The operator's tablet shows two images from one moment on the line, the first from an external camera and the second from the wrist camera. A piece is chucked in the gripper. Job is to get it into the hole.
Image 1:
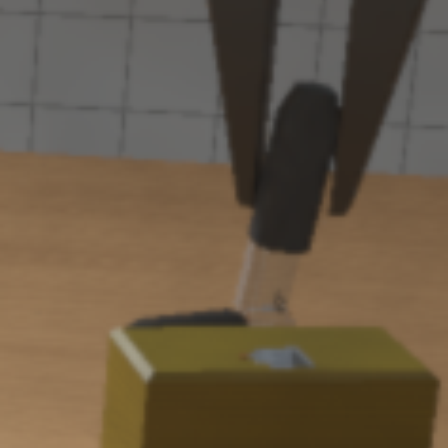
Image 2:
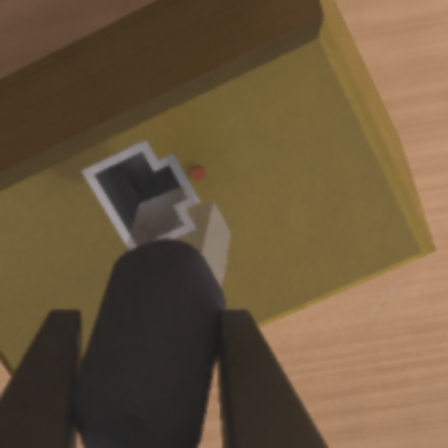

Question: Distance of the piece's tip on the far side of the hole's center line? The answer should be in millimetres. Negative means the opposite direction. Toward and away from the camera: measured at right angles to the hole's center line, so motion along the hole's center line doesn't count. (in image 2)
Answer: -0.3
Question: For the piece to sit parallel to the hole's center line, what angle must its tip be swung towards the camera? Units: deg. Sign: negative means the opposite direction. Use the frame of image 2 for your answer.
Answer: 1
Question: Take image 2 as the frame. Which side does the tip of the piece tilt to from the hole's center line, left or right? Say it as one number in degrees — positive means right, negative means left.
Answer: 8
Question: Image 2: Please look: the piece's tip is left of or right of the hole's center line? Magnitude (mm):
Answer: right, 5.6 mm
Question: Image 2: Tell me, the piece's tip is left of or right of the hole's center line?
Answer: right
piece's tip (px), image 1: (261, 311)
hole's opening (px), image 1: (284, 357)
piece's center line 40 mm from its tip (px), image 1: (306, 127)
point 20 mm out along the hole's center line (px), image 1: (293, 265)
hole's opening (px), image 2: (139, 199)
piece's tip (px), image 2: (183, 231)
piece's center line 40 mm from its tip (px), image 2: (138, 407)
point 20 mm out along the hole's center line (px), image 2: (138, 276)
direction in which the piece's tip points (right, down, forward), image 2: [0.14, -0.53, 0.84]
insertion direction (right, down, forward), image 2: [0.00, -0.55, 0.84]
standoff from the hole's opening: 9.5 mm
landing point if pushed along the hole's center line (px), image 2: (182, 197)
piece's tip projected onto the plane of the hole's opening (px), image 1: (257, 355)
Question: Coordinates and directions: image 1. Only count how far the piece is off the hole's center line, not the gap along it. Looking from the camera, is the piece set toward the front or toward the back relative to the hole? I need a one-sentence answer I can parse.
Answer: It is set toward the back.
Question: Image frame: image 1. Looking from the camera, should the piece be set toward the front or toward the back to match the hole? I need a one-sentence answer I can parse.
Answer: It should be set toward the front.
